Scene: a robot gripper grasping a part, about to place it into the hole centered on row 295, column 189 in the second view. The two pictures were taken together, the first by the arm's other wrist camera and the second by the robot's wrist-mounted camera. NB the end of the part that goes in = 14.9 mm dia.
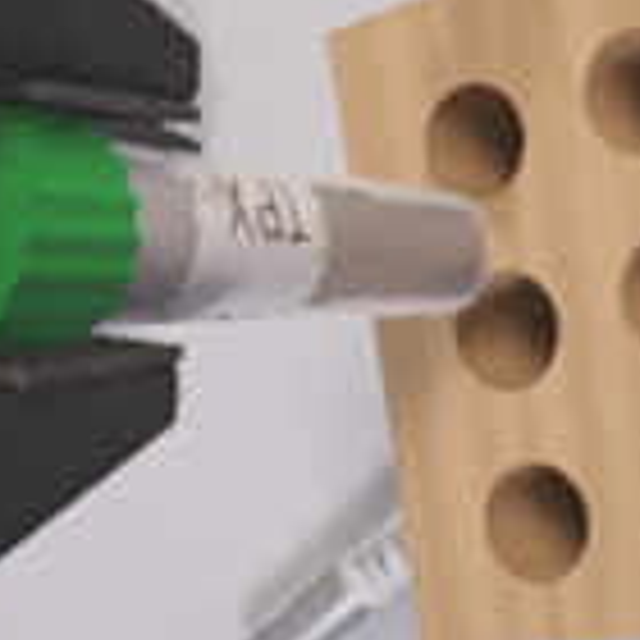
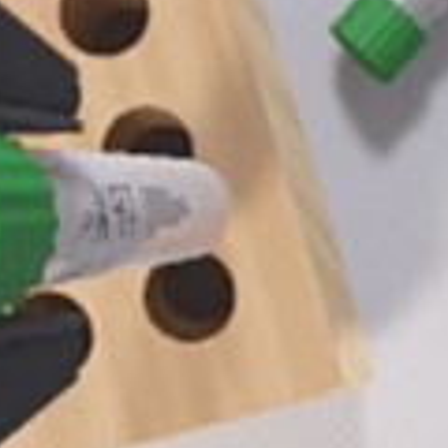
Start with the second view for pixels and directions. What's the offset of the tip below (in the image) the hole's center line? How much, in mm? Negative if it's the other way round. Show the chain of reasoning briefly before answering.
Tip at (186, 209), hole at (189, 295)
Gap along the axis ≈ 6.0 mm
Pushed straight in, it lands at (188, 209)
Its miss has a component of 86.6 px up in the image
Scale that way ≈ 6.21 px/mm
Offset = 86.6 / 6.21 = 13.9 mm
Final answer: -13.9
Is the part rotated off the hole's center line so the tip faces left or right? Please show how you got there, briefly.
Tip at (186, 209)
50 mm back along its center line: (78, 215)
If it were straight, that would be at (162, 204)
The difference has a component of 84.6 px left
At about 8.52 px/mm, that's 84.6 / 8.52 = 9.9 mm
Its rear end leans asin(9.9 / 50) = 11° that way, so its tip points right
Final answer: Right
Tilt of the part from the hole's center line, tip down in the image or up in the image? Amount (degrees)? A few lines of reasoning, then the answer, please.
Tip at (186, 209)
50 mm back along its center line: (78, 215)
If it were straight, that would be at (162, 204)
The difference has a component of 10.3 px down in the image
At about 8.59 px/mm, that's 10.3 / 8.59 = 1.2 mm
Its rear end leans asin(1.2 / 50) = 1° that way, so its tip points up in the image
Final answer: Up, 1°
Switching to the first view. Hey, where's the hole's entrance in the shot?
(473, 142)
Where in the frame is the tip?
(442, 252)
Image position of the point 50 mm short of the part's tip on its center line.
(241, 241)
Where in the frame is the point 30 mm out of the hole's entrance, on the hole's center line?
(328, 124)
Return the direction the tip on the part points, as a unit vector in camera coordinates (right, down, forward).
[0.58, 0.03, 0.81]
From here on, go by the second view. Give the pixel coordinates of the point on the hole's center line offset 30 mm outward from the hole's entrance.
(178, 309)
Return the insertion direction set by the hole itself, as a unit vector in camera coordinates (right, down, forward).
[0.21, 0.00, 0.98]
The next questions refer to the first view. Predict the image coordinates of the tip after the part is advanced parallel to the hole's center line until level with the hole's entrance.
(468, 252)
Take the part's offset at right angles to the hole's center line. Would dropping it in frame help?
No
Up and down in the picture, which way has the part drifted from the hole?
Down
